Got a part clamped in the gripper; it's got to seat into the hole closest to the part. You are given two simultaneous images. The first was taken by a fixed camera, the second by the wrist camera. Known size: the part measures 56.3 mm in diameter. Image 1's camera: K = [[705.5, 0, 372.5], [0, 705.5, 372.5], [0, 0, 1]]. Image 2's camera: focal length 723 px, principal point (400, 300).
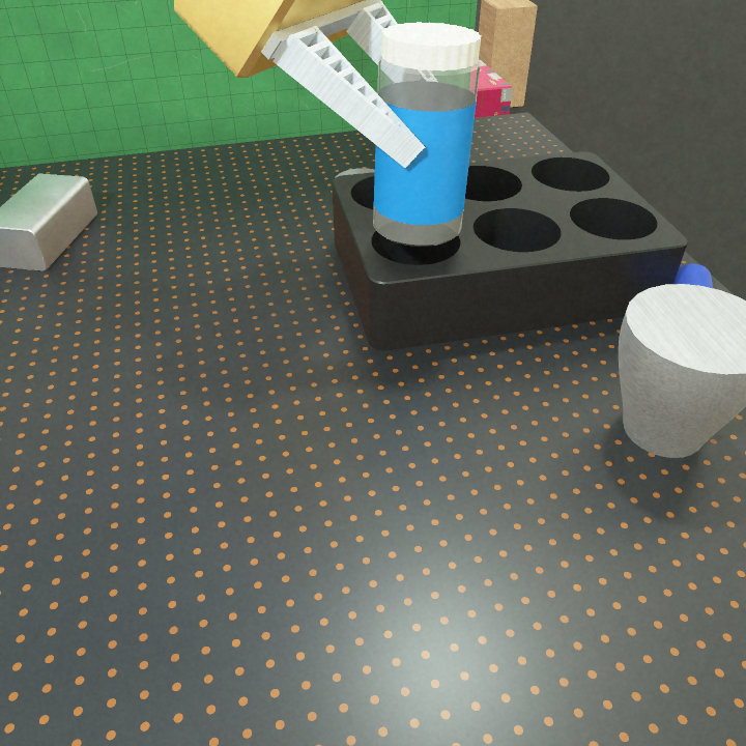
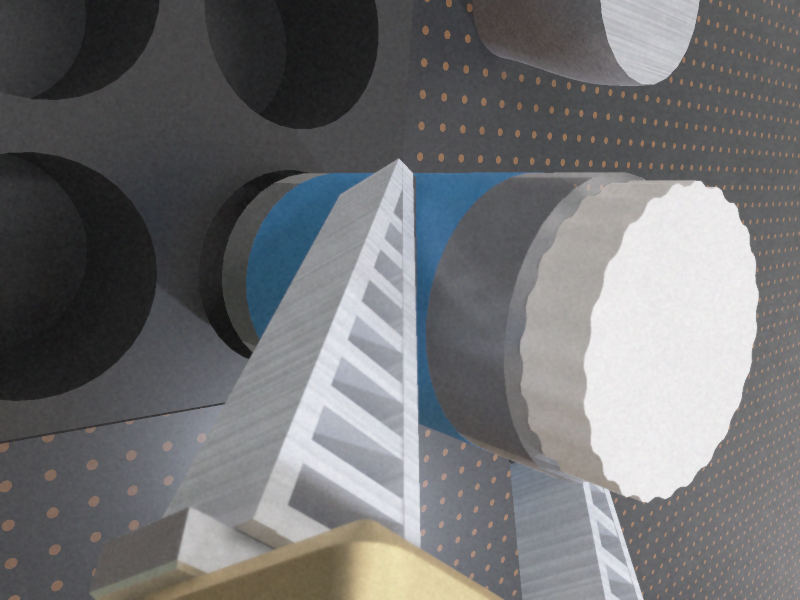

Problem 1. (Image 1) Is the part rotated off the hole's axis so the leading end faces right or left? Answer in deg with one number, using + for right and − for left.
-2

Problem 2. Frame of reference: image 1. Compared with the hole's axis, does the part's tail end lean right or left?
right

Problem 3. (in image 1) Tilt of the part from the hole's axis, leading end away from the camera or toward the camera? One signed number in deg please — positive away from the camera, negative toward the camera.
-3

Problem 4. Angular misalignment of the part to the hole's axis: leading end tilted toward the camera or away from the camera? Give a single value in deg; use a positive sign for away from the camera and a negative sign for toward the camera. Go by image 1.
-3

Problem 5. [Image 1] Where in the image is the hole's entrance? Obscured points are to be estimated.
(415, 240)

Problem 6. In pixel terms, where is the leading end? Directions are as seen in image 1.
(417, 227)

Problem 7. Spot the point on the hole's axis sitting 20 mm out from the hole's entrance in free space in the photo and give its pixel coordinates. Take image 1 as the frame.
(417, 213)

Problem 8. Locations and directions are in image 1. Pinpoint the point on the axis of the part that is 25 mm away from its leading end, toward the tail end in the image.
(419, 190)

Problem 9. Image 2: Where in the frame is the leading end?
(309, 273)

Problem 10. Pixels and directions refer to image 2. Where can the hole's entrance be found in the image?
(289, 269)

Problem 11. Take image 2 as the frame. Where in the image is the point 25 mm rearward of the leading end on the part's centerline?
(361, 282)

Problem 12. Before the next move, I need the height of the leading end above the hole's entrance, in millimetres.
10 mm

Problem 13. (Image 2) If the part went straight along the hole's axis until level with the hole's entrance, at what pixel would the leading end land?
(289, 268)

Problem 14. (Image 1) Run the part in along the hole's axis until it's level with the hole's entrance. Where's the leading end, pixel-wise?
(416, 241)
